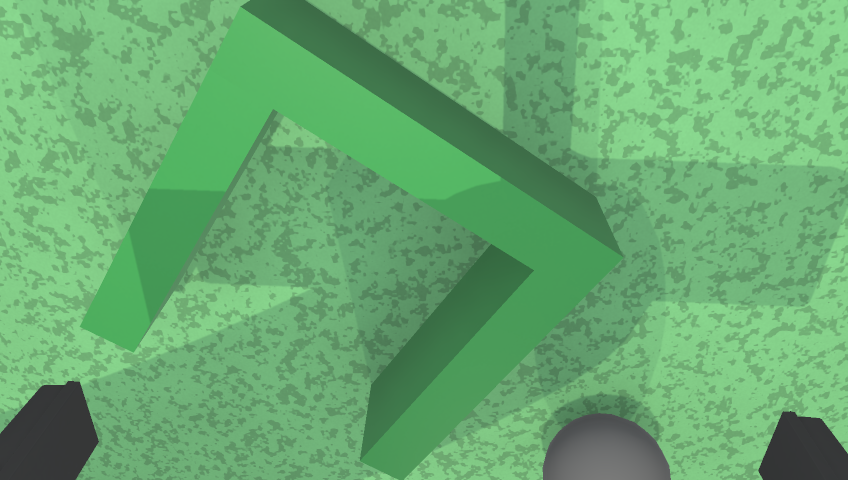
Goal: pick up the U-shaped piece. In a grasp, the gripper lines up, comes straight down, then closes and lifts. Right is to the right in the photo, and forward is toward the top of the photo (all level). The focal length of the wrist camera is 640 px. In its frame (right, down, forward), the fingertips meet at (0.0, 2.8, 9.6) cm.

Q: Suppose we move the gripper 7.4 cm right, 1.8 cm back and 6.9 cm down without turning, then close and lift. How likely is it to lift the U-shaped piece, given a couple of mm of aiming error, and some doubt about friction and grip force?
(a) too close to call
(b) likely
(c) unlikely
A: c

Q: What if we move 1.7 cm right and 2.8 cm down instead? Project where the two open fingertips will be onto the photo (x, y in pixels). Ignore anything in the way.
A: (251, 303) and (794, 325)

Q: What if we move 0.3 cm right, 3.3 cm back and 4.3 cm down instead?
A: (229, 383) and (664, 401)

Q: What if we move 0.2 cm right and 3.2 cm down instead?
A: (180, 293) and (708, 314)

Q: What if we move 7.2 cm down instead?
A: (231, 200) and (641, 215)

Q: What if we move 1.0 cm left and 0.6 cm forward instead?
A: (11, 378) and (707, 408)
